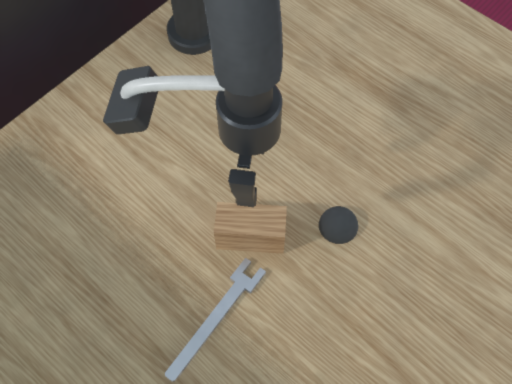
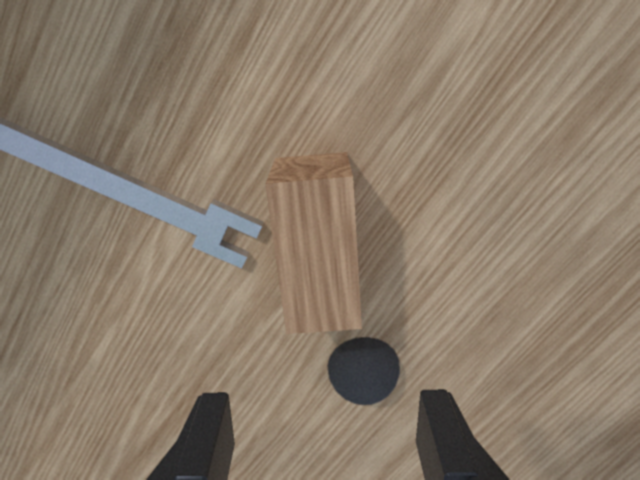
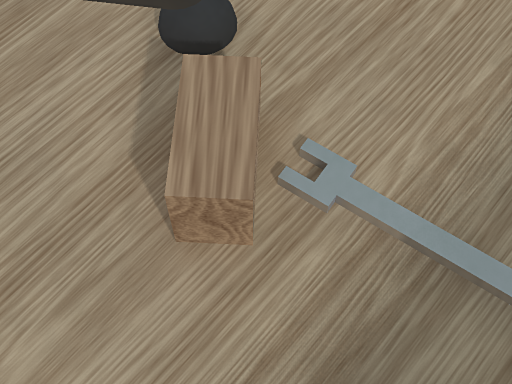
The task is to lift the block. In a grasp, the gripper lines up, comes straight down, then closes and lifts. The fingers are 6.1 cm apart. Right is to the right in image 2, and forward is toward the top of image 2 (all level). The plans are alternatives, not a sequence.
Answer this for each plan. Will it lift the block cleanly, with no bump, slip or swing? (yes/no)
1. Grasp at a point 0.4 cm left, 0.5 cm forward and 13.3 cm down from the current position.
yes
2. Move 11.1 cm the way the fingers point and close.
no
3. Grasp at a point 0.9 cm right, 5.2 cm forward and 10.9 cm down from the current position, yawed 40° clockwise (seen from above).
no
